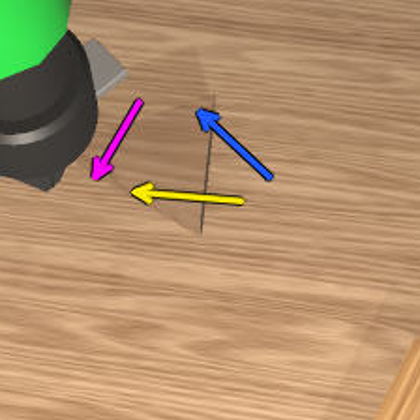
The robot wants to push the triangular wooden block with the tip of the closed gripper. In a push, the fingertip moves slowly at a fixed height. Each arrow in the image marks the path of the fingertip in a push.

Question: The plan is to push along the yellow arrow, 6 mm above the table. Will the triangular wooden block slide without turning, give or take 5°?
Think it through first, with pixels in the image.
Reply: The push goes from (241, 201) to (135, 192).
In the image, it goes mostly left.
The center of mass is at (162, 161). Projected to the push's height, it's at (163, 166).
The push's line passes below the center of mass.
Pushing left, below the center of mass, turns it clockwise.
Answer: No.
